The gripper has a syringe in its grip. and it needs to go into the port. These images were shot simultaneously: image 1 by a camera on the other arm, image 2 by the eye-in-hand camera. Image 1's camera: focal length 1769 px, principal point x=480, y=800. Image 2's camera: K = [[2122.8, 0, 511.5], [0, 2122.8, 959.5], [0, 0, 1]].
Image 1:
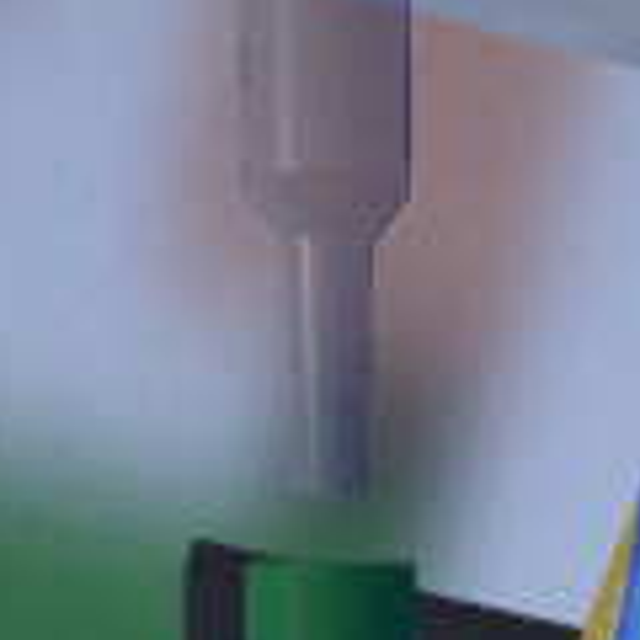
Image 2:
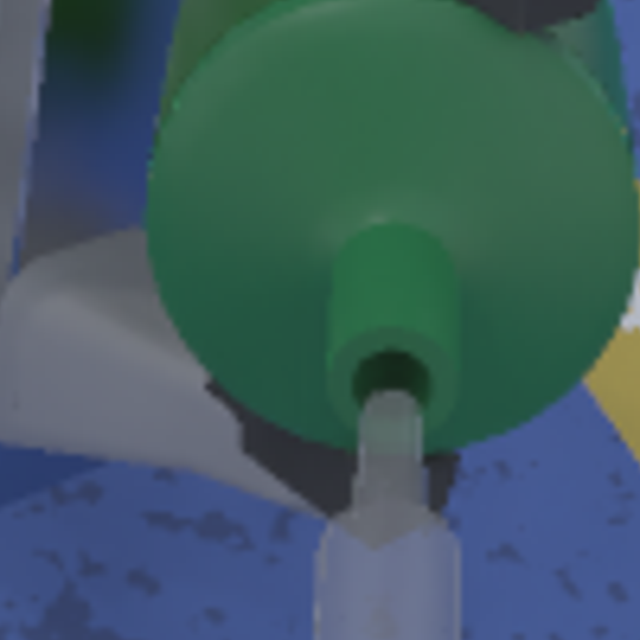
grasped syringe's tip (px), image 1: x=331, y=496
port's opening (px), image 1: x=332, y=563
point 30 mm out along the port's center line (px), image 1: x=324, y=31
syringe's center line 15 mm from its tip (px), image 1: x=327, y=232
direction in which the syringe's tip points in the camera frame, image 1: [0.01, 0.99, 0.12]
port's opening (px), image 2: x=392, y=385
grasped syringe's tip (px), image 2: x=391, y=415
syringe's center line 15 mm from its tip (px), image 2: x=389, y=536
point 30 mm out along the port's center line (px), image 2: x=387, y=638
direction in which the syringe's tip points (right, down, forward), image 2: [-0.03, -0.74, 0.68]
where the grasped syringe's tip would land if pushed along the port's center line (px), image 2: x=392, y=385
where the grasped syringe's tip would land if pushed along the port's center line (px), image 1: x=332, y=563
